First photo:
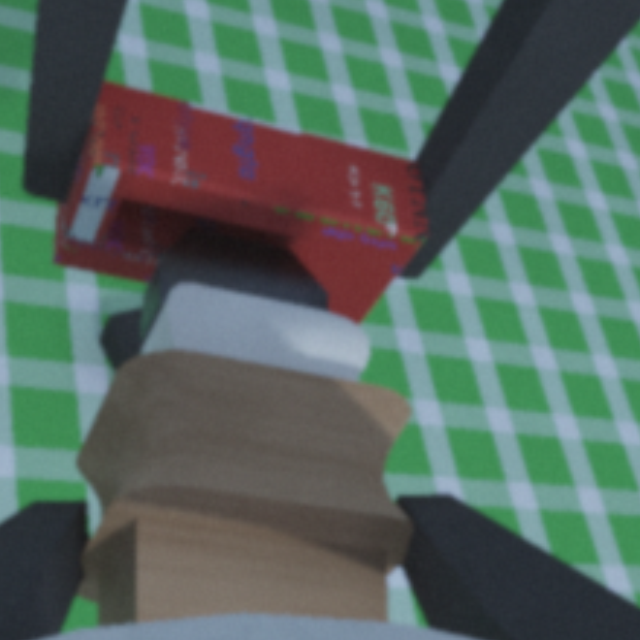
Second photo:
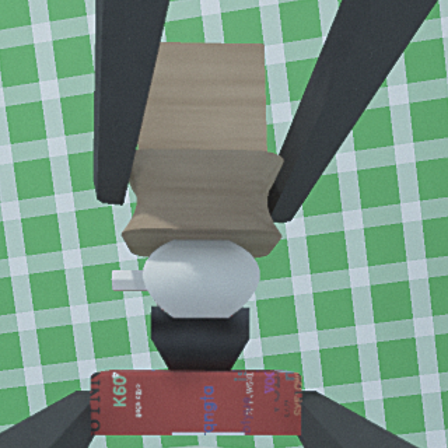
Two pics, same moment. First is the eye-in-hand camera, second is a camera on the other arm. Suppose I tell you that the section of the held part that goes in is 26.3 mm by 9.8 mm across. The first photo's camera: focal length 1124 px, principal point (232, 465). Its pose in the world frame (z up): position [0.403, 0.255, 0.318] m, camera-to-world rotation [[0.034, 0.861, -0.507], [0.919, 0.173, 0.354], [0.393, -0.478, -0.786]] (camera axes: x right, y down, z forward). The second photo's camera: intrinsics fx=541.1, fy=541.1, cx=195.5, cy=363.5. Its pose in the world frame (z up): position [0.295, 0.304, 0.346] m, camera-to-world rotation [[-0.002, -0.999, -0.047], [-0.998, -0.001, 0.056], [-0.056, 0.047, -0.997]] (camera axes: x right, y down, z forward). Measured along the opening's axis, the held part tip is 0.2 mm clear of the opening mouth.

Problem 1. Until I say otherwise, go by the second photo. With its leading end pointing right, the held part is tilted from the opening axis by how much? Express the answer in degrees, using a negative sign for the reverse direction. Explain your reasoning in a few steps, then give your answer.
Leading end at (199, 370)
50 mm back along its center line: (201, 187)
If it were straight, that would be at (199, 187)
The difference has a component of 1.9 px right
At about 3.65 px/mm, that's 1.9 / 3.65 = 0.5 mm
Its back end leans asin(0.5 / 50) = 1° that way, so its leading end points left
Answer: -1
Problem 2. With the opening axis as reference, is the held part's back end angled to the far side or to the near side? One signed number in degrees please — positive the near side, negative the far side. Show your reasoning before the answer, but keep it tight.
Leading end at (199, 370)
50 mm back along its center line: (201, 187)
If it were straight, that would be at (199, 187)
The difference has a component of 0.2 px to the far side
At about 1.13 px/mm, that's 0.2 / 1.13 = 0.2 mm
Its back end leans asin(0.2 / 50) = 0° that way
Answer: 0
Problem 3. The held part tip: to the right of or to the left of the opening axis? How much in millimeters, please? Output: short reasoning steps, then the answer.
Leading end at (199, 370), opening at (221, 371)
Gap along the axis ≈ 0.2 mm
Pushed straight in, it lands at (199, 371)
Its miss has a component of 21.7 px left
Scale that way ≈ 3.63 px/mm
Offset = 21.7 / 3.63 = 6.0 mm
Answer: left, 6.0 mm
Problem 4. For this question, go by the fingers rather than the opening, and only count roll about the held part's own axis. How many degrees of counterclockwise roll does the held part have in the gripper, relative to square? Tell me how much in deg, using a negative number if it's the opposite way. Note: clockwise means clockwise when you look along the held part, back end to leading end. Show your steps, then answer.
Across its leading end, its midline runs from (169, 369) to (229, 370)
Square in the fingers, that would run from (170, 370) to (227, 370)
So it's rolled about 20° clockwise
Answer: -20
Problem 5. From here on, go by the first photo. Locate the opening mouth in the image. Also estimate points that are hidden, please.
(197, 242)
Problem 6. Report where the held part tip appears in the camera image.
(234, 250)
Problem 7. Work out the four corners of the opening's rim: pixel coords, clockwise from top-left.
(122, 201), (290, 239), (266, 278), (105, 244)
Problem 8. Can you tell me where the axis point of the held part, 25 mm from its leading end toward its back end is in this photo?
(236, 386)
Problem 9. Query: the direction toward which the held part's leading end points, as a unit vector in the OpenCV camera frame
[-0.01, -0.88, 0.48]
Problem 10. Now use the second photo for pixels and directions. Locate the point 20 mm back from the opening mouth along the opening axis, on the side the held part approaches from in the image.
(221, 298)
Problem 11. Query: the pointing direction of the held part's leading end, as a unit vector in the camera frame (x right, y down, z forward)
[-0.01, 1.00, 0.01]
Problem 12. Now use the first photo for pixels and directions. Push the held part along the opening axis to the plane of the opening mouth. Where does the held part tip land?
(234, 249)
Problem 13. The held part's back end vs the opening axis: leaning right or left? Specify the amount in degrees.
left, 1°
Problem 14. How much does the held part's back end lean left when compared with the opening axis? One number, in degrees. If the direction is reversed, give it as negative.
1
